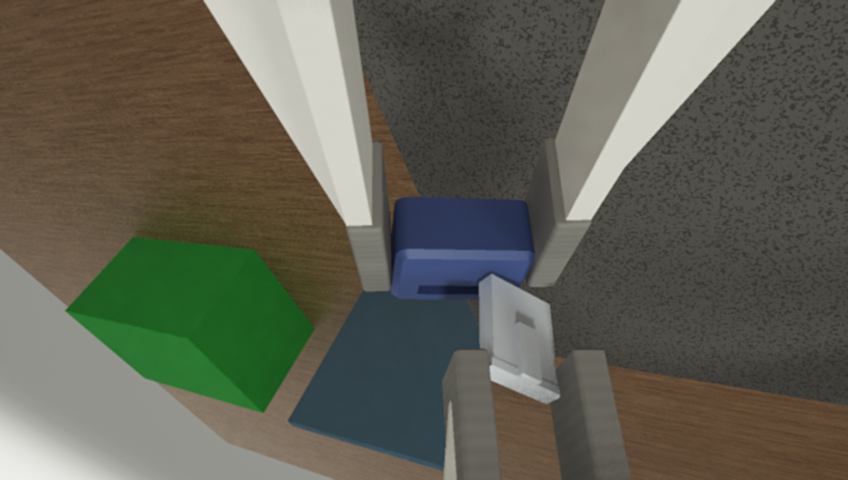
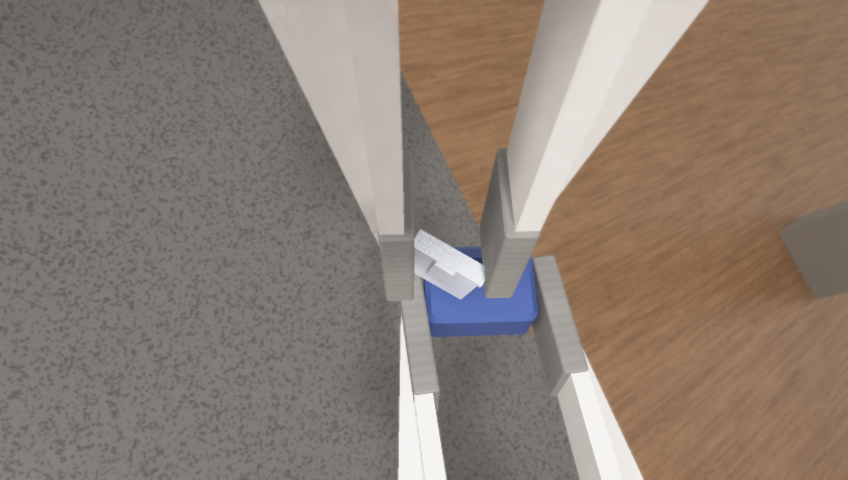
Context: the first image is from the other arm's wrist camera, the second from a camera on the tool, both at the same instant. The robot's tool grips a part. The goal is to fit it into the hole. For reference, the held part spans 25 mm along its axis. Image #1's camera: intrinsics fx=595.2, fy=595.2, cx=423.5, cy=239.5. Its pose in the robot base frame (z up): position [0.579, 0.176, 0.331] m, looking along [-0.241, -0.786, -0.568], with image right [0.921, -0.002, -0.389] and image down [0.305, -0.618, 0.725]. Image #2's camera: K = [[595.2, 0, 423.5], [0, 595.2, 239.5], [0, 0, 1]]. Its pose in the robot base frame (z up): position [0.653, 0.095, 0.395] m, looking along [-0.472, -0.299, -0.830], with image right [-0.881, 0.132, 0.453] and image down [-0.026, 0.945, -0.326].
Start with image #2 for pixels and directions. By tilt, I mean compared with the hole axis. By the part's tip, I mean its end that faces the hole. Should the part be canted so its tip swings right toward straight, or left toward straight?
Right
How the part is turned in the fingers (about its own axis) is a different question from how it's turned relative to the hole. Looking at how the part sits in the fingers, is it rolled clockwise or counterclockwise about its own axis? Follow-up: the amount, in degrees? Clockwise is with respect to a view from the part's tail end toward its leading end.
31° clockwise
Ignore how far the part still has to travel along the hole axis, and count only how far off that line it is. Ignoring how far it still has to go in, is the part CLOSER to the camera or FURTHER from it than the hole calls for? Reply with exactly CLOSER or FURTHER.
CLOSER
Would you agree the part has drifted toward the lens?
Yes
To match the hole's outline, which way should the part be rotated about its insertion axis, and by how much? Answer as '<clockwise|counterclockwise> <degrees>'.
counterclockwise 30
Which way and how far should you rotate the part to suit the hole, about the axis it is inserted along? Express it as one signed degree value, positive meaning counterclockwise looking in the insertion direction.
+30°
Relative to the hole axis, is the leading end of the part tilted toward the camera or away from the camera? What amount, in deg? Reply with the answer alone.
8° away
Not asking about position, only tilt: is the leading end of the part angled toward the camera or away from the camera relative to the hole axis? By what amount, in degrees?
8° away
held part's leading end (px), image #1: [514, 292]
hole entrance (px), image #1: [456, 290]
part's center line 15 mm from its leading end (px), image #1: [518, 345]
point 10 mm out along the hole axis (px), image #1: [459, 327]
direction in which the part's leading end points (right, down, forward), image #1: [0.05, -0.75, 0.66]
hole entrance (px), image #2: [480, 265]
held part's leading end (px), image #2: [435, 277]
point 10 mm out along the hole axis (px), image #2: [483, 252]
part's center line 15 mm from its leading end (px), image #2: [444, 265]
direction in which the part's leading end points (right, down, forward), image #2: [-0.13, 0.26, 0.96]
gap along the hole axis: 2.8 mm
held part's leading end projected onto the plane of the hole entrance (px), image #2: [435, 280]
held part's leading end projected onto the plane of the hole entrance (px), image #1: [513, 282]
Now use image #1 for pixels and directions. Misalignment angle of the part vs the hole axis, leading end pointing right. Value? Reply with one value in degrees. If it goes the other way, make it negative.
4
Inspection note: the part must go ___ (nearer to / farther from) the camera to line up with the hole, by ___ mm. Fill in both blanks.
Farther from, 1.0 mm
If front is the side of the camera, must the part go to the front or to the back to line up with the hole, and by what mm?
To the back, 1.0 mm.
